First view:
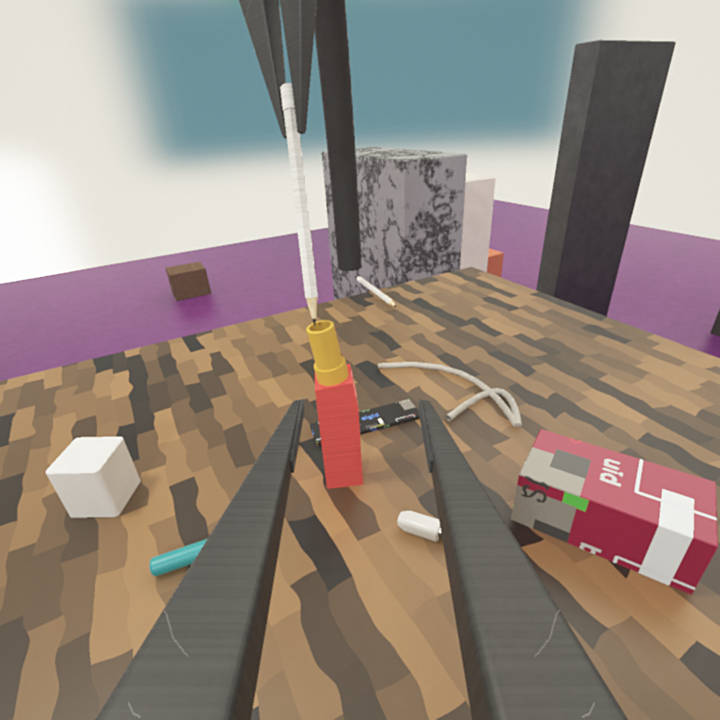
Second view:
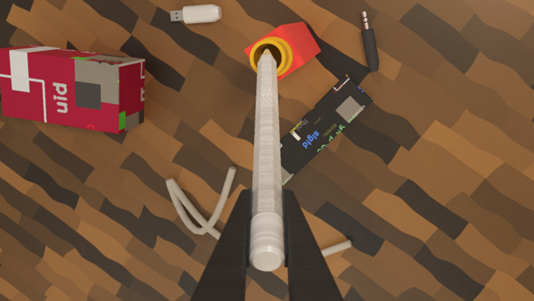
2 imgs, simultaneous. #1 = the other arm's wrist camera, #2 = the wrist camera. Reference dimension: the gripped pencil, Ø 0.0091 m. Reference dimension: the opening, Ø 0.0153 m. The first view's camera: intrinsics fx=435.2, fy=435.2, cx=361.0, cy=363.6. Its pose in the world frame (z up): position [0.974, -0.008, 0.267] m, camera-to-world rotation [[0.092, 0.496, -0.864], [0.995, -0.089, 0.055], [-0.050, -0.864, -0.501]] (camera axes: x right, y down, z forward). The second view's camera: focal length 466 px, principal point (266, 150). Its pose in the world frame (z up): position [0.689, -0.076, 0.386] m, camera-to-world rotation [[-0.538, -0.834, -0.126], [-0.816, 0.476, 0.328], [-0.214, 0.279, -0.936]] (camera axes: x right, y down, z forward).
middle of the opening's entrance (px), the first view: (319, 326)
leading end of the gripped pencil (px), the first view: (314, 325)
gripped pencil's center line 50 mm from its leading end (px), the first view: (306, 249)
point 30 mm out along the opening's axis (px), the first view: (309, 285)
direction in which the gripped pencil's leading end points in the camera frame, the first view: [0.09, 0.98, 0.17]
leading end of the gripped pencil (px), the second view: (267, 48)
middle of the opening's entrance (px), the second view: (267, 58)
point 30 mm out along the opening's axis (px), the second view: (261, 59)
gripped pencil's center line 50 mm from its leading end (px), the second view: (267, 90)
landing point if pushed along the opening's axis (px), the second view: (267, 48)
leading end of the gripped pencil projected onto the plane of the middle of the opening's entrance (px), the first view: (316, 329)
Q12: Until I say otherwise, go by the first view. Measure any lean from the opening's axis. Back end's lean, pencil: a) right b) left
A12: a
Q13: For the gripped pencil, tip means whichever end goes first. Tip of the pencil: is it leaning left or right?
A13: Left.
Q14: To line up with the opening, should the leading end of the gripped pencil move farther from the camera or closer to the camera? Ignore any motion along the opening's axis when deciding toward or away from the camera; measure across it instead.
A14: farther
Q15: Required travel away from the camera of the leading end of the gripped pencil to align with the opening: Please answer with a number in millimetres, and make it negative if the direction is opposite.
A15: +4
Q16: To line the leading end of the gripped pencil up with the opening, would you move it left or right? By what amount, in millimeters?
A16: right, 3 mm
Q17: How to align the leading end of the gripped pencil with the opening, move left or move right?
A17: right
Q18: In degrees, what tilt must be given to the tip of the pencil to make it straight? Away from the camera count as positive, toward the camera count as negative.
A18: +20°
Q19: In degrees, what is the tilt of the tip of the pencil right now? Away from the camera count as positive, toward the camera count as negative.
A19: -20°
